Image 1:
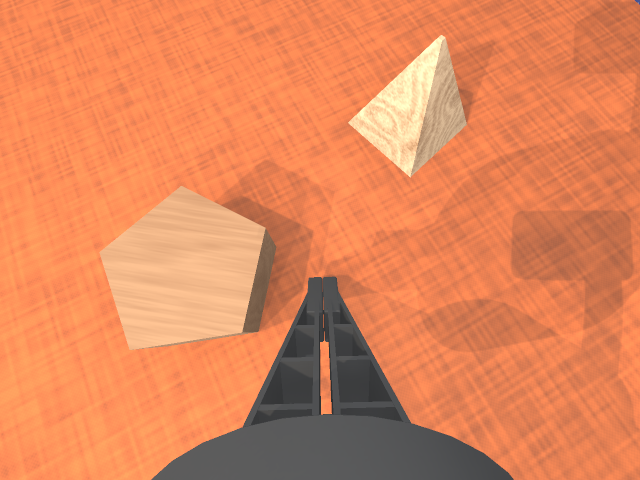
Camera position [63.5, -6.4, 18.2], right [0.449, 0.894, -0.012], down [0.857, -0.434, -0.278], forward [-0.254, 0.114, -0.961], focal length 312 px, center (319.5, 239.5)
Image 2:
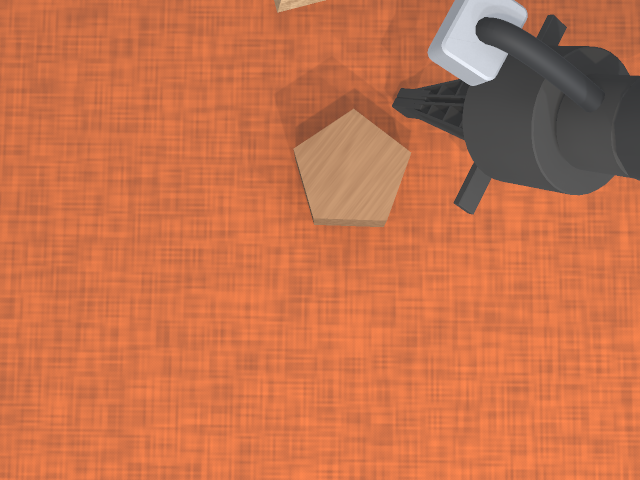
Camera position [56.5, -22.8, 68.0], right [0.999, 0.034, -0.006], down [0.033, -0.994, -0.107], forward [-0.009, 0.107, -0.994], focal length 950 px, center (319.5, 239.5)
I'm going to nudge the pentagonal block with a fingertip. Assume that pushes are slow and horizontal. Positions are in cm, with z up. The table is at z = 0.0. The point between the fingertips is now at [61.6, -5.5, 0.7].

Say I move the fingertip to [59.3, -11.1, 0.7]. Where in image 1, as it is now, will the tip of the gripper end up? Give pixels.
[213, 299]

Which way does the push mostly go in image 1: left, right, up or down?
left

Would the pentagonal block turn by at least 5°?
Yes.
